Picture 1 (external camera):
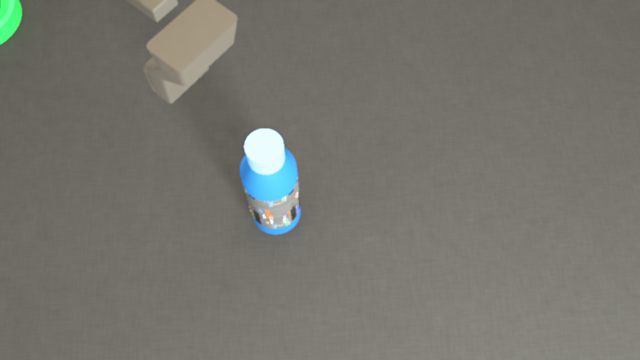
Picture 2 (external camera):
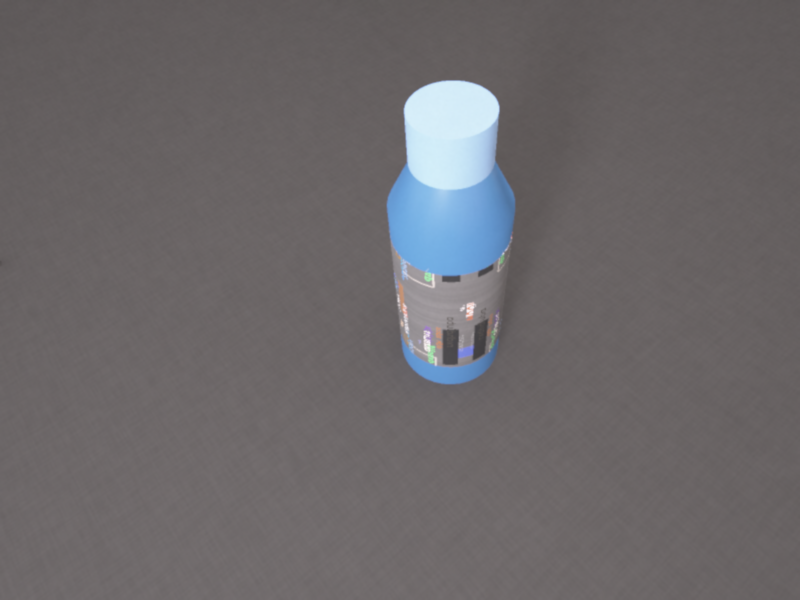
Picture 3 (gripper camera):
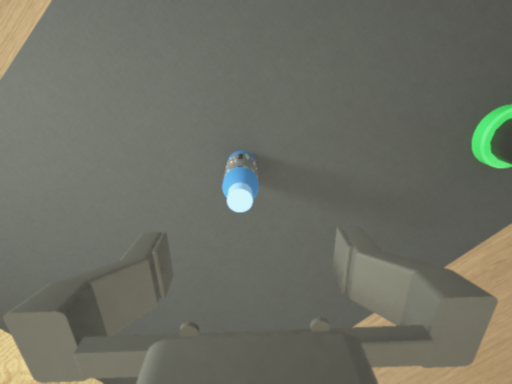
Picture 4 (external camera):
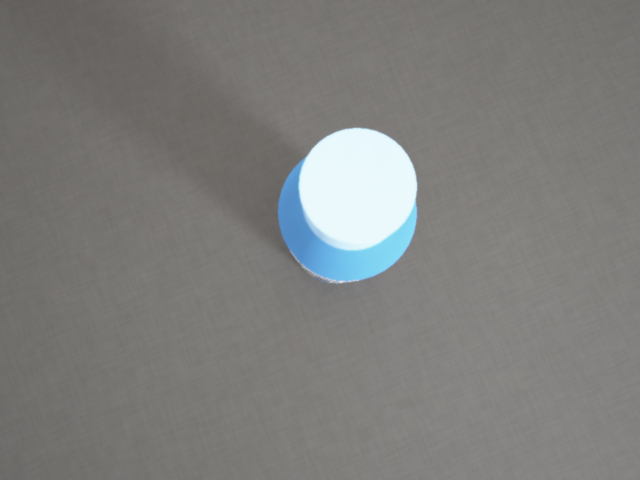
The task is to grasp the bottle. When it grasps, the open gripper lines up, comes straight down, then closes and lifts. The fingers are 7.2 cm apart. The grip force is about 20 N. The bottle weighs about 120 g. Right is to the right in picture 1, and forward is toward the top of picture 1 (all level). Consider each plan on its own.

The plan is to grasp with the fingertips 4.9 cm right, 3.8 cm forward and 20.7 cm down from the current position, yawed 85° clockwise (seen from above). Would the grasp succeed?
Yes

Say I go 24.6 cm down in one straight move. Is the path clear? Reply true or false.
true

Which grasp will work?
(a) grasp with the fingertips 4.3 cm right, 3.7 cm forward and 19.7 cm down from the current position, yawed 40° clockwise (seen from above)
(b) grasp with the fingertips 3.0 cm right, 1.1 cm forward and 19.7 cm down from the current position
(a)
